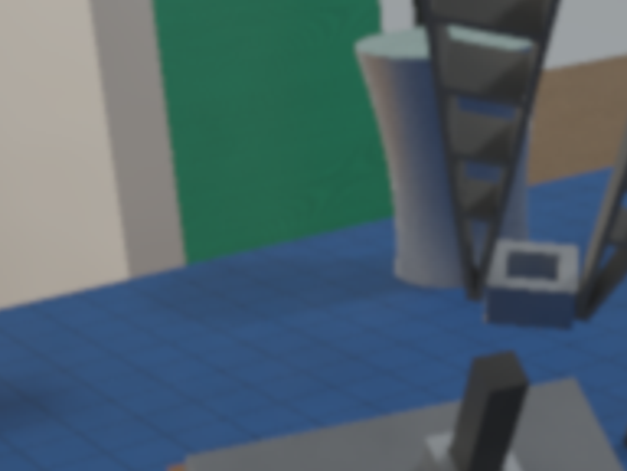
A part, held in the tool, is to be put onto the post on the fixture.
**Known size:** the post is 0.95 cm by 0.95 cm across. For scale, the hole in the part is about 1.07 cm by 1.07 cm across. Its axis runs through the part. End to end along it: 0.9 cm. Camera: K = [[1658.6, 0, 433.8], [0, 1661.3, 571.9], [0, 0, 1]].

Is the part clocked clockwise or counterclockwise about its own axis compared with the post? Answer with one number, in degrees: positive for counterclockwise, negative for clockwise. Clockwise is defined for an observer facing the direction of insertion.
-27
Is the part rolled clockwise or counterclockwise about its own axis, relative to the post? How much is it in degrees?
clockwise, 27 degrees
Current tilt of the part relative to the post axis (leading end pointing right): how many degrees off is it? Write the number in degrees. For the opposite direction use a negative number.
9
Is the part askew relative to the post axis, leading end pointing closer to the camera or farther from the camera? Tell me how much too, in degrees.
closer, 13 degrees
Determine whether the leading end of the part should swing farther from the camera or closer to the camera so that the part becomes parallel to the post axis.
farther
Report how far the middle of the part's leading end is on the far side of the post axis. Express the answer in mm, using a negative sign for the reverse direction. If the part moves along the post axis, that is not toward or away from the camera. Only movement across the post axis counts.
4.3
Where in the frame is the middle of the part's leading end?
(529, 304)
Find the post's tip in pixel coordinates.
(501, 370)
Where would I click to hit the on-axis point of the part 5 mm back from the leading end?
(531, 282)
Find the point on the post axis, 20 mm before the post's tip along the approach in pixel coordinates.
(520, 305)
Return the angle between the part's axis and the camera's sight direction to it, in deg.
58 degrees
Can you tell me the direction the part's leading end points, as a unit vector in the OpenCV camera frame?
[-0.04, 0.75, 0.66]
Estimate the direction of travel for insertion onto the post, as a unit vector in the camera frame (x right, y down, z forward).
[-0.15, 0.55, 0.82]
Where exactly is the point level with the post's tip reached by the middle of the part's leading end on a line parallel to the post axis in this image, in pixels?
(513, 357)
